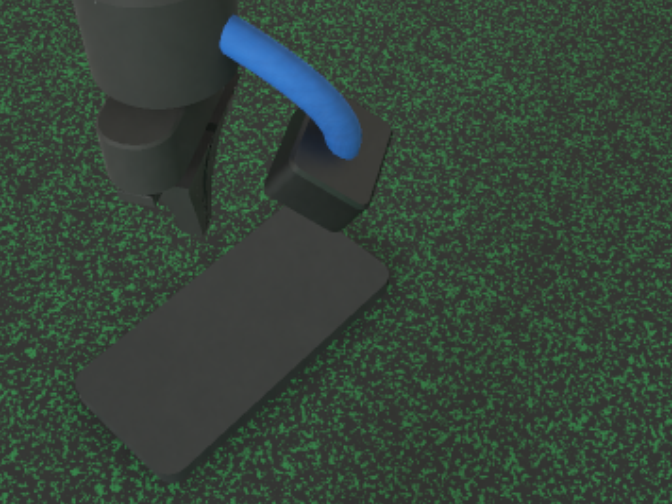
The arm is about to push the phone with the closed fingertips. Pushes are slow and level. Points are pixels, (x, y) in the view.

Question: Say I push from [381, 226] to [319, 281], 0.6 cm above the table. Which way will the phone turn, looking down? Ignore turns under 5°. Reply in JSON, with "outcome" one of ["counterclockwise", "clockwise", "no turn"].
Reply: {"outcome": "no turn"}
